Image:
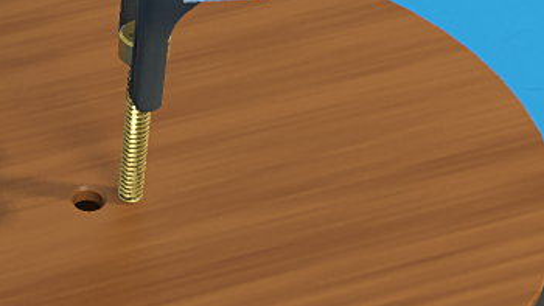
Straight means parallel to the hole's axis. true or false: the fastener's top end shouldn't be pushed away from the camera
true
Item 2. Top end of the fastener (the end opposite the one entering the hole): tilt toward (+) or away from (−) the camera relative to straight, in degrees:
-3°
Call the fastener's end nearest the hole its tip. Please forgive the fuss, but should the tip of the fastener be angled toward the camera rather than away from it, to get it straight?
No
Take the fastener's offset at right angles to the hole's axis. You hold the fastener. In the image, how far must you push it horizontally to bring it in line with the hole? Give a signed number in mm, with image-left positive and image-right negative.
+8.2 mm
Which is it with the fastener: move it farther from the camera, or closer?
Move it closer to the camera, 1.6 mm.
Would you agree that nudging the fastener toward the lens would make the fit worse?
No
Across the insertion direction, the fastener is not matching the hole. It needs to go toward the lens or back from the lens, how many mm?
Toward the lens, 1.6 mm.
